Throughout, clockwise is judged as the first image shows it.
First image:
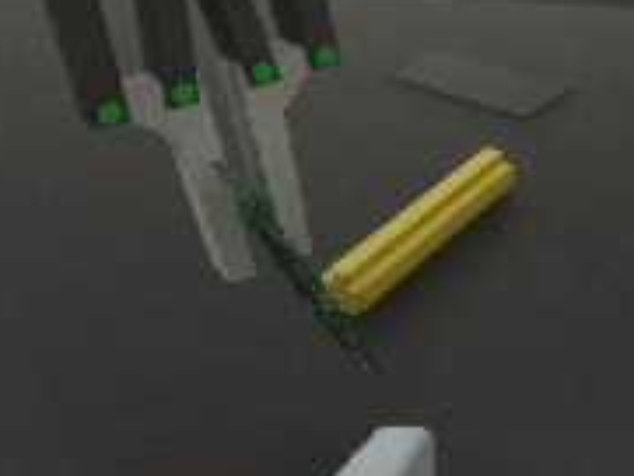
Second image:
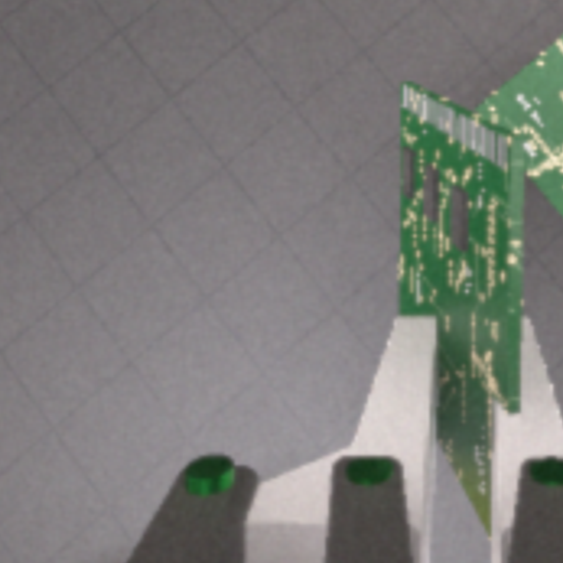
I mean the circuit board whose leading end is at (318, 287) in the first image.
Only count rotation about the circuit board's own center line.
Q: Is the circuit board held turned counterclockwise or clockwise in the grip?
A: counterclockwise
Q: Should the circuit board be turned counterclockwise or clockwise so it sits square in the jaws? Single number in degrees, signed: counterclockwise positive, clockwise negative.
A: -17.3
